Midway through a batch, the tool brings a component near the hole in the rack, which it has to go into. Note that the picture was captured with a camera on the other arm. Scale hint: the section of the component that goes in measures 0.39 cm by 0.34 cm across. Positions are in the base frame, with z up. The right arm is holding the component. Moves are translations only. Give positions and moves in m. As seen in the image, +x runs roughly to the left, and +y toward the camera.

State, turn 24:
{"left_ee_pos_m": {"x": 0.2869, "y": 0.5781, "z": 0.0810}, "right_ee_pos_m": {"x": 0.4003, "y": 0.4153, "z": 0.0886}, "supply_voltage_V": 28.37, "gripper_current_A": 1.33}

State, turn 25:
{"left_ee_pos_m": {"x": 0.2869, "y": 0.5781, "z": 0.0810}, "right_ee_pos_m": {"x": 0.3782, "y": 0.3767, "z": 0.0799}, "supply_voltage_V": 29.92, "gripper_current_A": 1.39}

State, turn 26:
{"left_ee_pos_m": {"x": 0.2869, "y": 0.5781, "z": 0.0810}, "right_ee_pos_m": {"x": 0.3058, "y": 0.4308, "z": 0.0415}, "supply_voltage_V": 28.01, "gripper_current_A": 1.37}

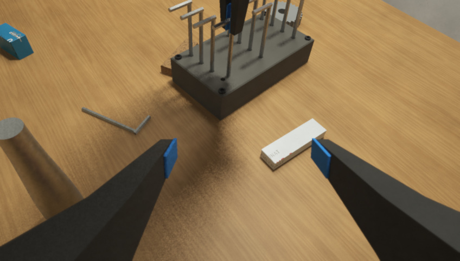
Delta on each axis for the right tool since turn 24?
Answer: {"x": -0.0945, "y": 0.0155, "z": -0.0471}
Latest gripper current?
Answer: 1.37 A
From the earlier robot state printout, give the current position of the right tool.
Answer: {"x": 0.3058, "y": 0.4308, "z": 0.0415}
